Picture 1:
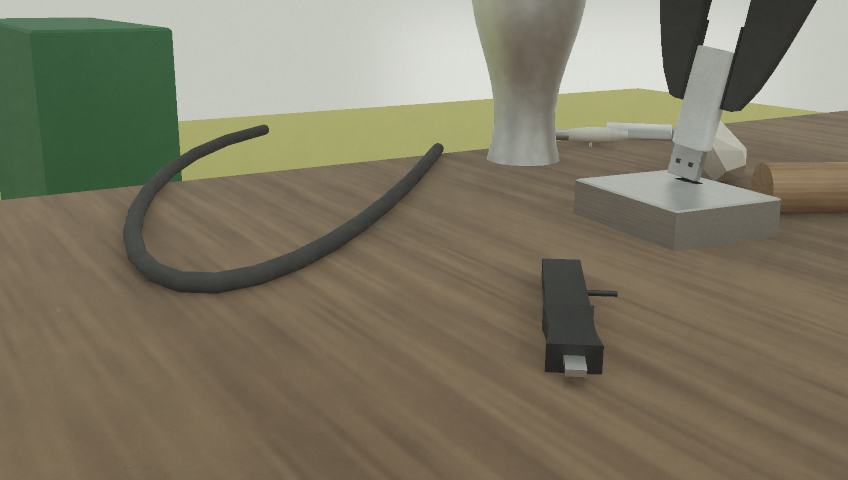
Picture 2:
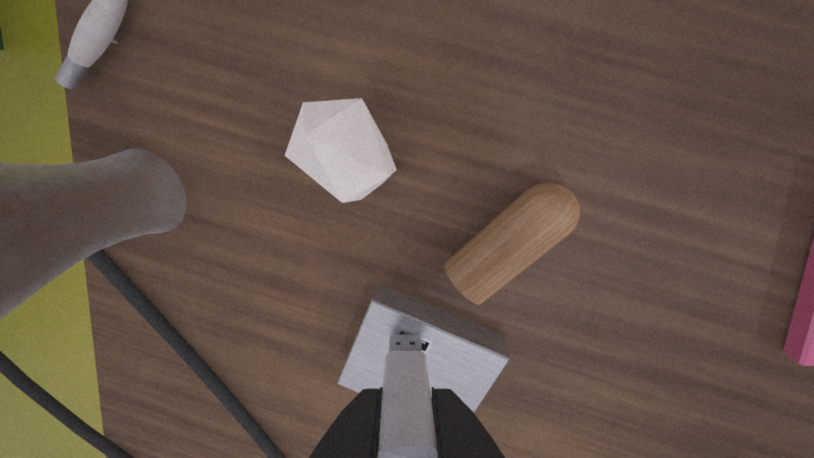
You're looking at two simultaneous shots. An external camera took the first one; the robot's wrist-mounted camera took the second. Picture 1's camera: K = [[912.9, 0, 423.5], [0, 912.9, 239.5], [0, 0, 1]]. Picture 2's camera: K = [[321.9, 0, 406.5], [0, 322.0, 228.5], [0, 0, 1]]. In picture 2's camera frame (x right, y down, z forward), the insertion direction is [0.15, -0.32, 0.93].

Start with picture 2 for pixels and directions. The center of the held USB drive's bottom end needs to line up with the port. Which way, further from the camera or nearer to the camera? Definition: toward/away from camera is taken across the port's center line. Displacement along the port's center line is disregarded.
further

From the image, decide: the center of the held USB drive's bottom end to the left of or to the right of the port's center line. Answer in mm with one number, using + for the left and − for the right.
3.3

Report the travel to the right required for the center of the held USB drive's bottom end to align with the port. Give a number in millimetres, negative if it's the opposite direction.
3.3

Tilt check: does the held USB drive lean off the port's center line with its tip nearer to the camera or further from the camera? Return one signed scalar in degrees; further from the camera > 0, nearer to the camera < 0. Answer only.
5

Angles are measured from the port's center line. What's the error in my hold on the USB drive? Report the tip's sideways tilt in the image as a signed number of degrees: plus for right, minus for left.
-9°

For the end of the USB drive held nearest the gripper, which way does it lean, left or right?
right

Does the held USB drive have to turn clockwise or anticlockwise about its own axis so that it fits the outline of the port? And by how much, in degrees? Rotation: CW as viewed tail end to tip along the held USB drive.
clockwise, 22°

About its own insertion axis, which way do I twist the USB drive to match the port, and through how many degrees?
Clockwise, through 22 degrees.

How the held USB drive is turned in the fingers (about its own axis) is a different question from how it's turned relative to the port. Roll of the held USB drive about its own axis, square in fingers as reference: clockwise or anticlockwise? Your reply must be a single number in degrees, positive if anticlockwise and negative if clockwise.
0
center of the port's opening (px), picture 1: [688, 181]
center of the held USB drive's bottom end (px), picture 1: [683, 176]
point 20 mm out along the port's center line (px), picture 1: [693, 129]
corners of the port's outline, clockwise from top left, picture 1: [673, 178], [682, 177], [704, 183], [694, 184]
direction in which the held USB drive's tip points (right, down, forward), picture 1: [-0.17, 0.93, 0.33]
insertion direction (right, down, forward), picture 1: [-0.01, 0.96, 0.27]
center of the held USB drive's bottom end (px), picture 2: [405, 339]
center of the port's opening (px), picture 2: [413, 341]
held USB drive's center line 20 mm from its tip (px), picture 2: [405, 375]
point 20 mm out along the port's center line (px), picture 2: [405, 379]
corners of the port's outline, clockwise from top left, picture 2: [401, 330], [429, 342], [425, 351], [397, 339]
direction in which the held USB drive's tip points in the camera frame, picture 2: [-0.02, -0.27, 0.96]
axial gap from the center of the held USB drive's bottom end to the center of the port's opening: 1.2 mm
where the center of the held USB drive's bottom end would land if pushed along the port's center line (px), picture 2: [405, 337]
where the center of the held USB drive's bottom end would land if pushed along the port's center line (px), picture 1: [682, 179]
